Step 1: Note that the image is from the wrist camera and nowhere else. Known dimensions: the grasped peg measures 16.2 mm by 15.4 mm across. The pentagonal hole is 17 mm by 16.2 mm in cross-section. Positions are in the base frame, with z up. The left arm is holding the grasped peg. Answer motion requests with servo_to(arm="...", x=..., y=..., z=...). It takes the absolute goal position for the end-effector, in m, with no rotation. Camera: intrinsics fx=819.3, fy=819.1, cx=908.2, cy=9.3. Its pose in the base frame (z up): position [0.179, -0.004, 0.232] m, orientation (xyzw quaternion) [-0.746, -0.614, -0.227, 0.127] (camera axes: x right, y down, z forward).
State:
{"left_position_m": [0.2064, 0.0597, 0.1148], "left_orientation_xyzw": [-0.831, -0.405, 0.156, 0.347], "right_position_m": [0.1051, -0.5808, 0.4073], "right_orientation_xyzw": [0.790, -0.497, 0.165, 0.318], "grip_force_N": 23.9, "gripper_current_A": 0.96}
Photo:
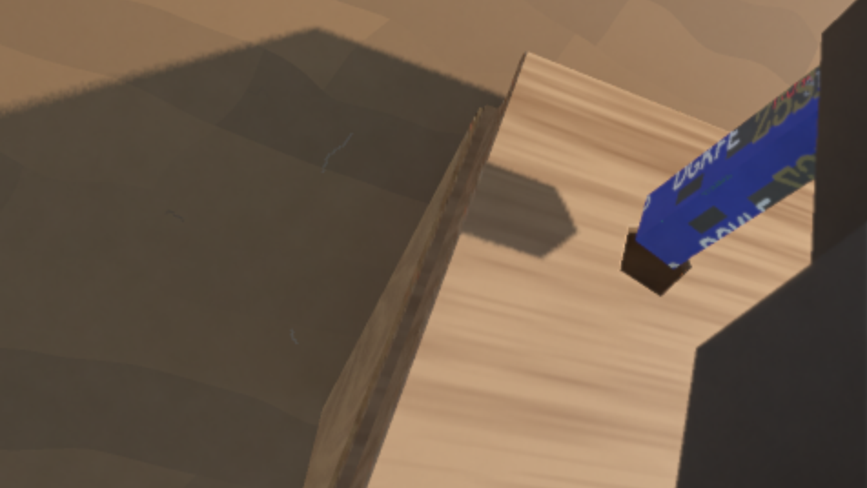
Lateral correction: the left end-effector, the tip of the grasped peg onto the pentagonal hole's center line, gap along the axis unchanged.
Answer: servo_to(arm="left", x=0.2081, y=0.0634, z=0.1139)
